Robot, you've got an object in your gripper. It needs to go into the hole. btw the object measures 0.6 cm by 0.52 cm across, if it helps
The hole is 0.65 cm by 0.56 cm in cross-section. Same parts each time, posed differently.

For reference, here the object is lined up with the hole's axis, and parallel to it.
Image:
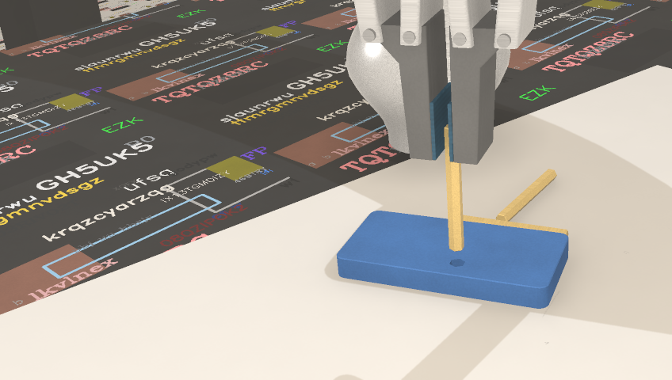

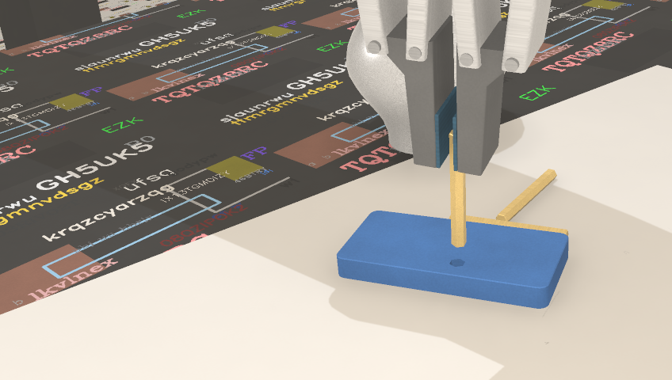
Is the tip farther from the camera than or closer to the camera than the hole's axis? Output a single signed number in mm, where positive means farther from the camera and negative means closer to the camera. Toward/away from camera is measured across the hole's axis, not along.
3.5
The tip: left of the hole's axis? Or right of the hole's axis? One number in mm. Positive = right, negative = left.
0.9

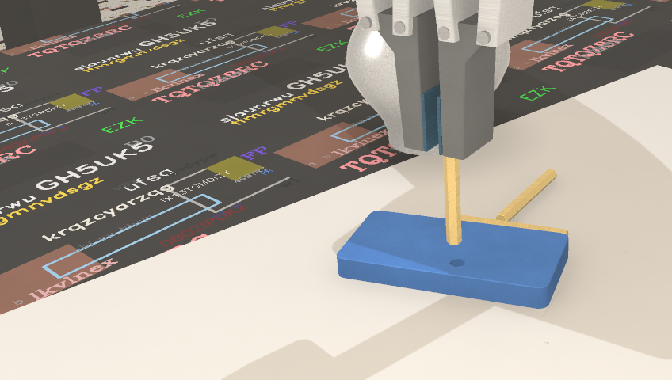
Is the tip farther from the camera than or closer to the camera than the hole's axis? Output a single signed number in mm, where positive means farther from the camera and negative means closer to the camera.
0.9
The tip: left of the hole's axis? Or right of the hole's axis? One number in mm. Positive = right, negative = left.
-0.9

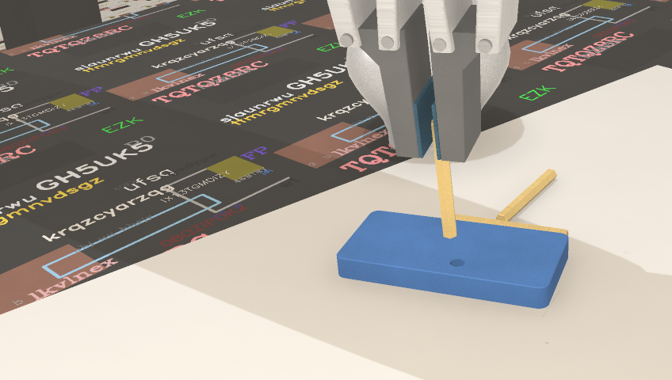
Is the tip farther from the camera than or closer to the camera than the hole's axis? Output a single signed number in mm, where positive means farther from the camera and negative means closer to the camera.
1.8
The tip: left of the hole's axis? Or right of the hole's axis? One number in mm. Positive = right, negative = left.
-2.3

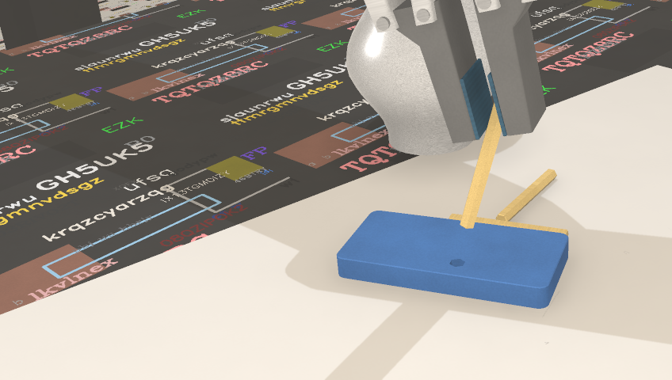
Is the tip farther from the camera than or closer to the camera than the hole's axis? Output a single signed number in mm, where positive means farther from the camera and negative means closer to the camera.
-7.8
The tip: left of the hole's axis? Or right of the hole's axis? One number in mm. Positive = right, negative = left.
4.2

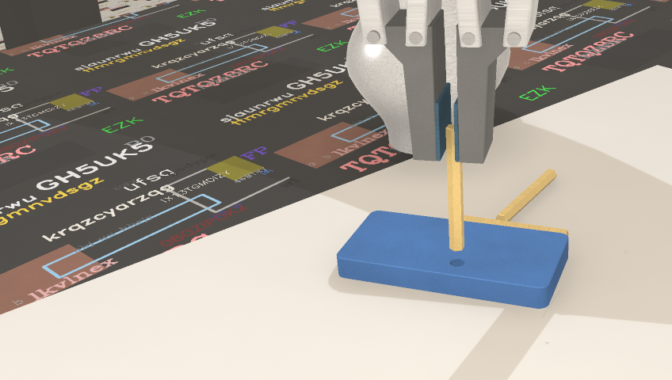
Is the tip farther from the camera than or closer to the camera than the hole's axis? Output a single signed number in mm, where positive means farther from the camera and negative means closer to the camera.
-0.1
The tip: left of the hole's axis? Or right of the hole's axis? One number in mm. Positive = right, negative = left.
0.1
